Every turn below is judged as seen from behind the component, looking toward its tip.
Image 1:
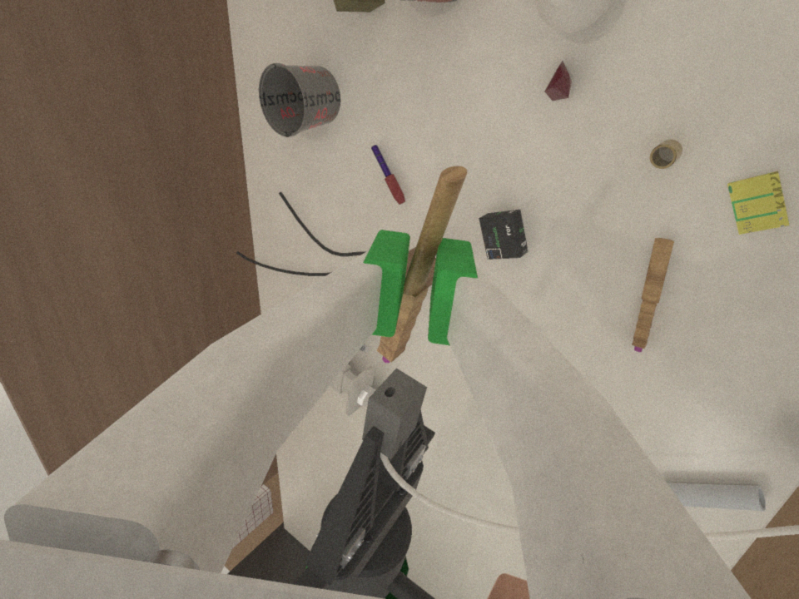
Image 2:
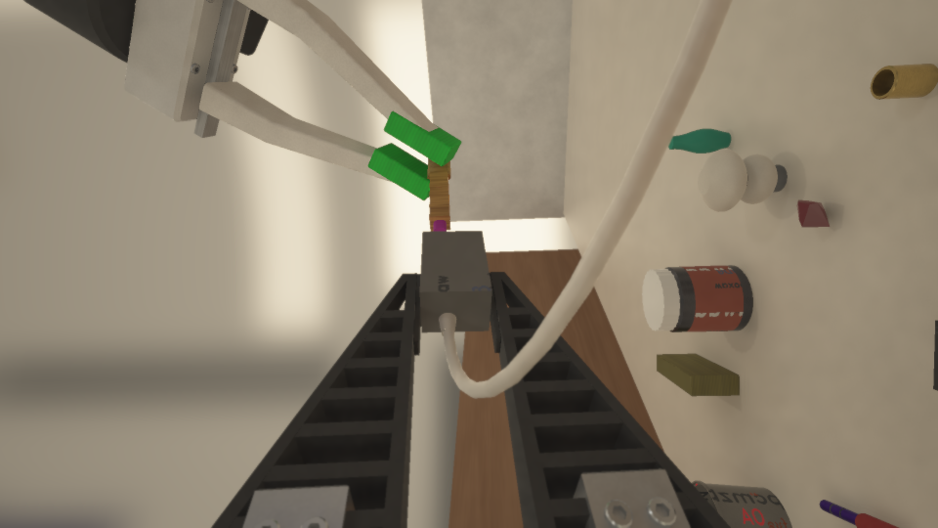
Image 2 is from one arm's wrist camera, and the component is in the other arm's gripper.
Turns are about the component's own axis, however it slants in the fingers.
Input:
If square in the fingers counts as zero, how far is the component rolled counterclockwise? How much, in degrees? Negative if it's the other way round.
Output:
-31.2
